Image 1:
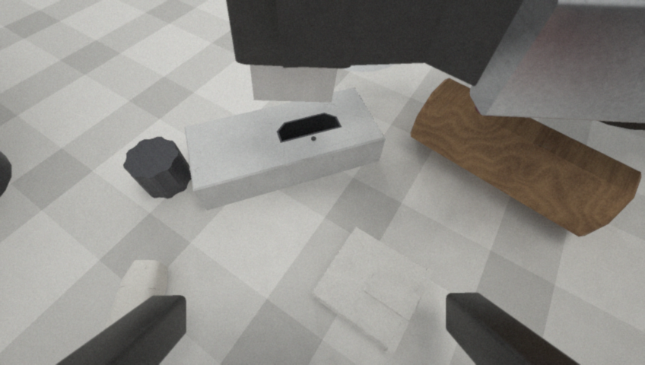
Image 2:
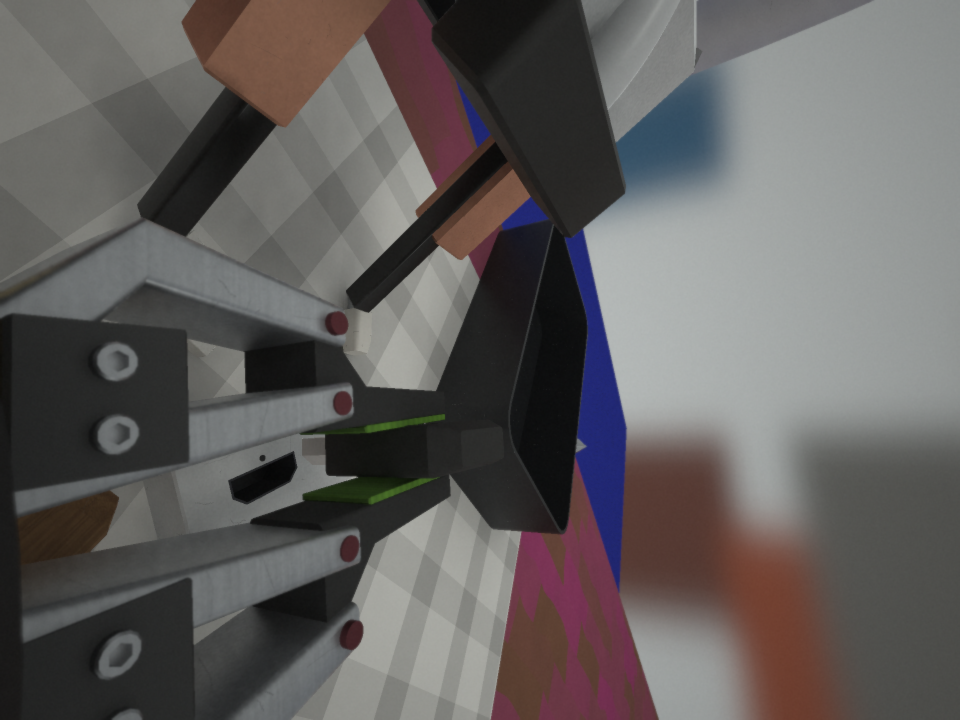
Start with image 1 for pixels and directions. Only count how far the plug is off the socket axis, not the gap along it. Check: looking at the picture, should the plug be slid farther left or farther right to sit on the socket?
Farther right
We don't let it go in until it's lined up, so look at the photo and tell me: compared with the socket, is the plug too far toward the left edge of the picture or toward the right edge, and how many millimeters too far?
Toward the left edge, 4.3 mm
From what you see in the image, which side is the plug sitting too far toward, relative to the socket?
The left
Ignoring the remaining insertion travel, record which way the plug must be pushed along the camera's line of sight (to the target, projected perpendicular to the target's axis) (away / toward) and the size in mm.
Away, 8.8 mm
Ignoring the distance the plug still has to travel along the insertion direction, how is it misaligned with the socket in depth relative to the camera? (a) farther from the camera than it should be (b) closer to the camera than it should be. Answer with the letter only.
b
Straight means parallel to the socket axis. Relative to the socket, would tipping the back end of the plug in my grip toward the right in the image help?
No
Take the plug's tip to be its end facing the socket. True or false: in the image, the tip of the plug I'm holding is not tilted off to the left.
False
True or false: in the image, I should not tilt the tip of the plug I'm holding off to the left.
True
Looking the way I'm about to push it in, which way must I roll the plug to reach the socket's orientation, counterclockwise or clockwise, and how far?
Counterclockwise, 15°.
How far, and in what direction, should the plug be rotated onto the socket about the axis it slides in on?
15 degrees counterclockwise
